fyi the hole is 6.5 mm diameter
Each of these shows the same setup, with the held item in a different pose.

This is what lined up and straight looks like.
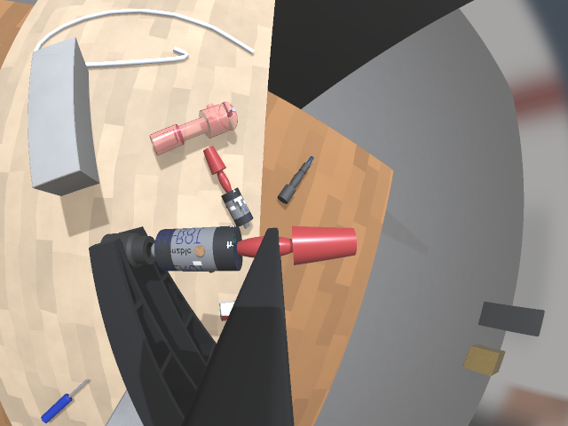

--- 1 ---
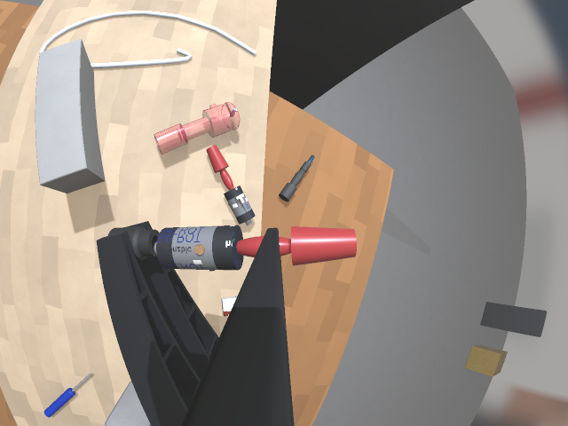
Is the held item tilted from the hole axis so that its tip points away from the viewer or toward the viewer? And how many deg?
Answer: away, 3 degrees

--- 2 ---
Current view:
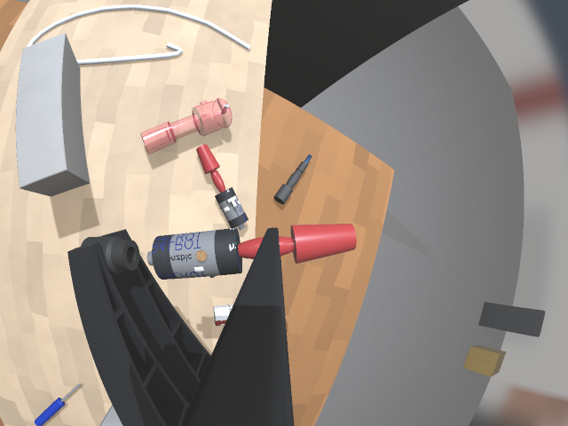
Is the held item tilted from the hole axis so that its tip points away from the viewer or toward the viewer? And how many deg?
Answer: toward, 6 degrees

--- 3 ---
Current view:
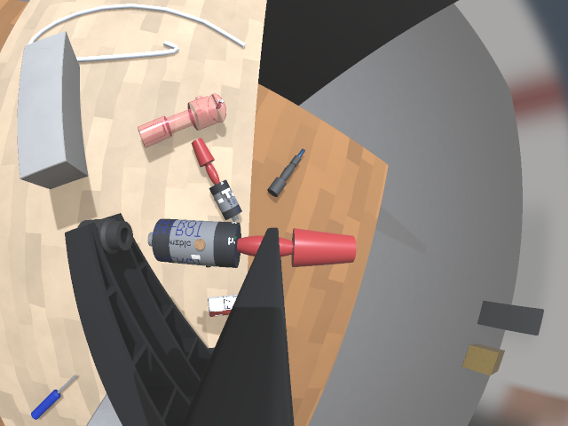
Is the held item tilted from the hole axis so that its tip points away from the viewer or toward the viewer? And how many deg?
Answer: toward, 4 degrees

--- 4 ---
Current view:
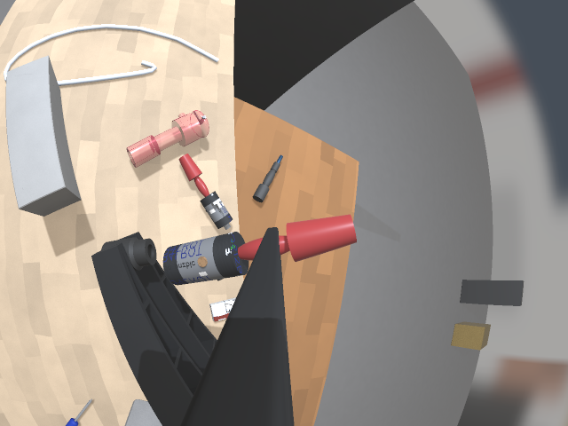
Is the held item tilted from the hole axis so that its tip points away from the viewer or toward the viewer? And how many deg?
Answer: away, 16 degrees

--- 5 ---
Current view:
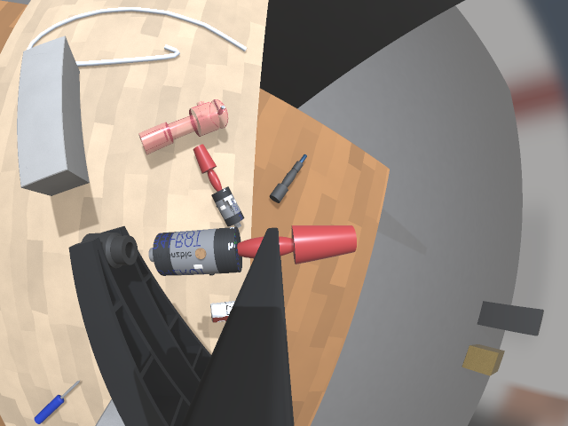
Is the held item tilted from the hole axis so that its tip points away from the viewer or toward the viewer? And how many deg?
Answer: toward, 3 degrees

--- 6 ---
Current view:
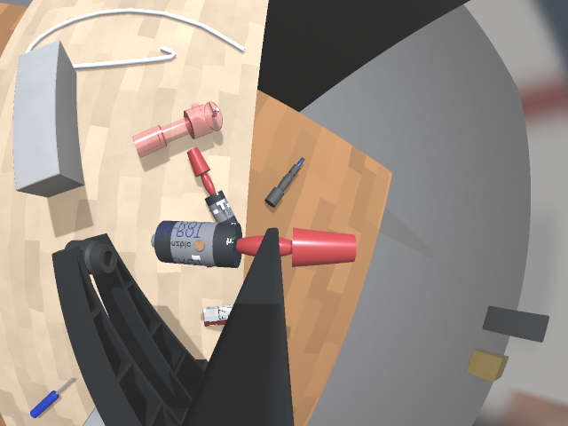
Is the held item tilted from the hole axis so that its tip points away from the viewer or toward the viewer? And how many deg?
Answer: toward, 1 degree

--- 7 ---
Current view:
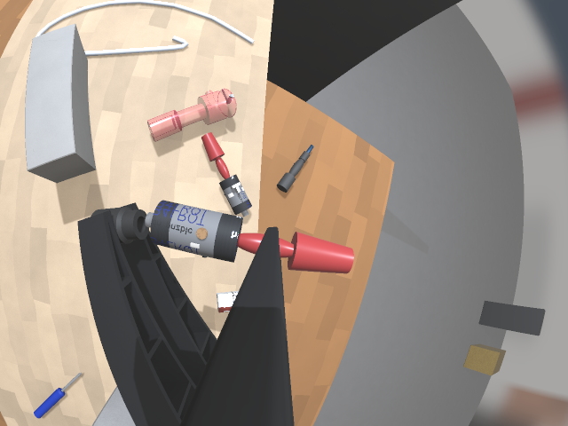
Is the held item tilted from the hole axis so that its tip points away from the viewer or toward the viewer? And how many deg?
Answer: toward, 8 degrees
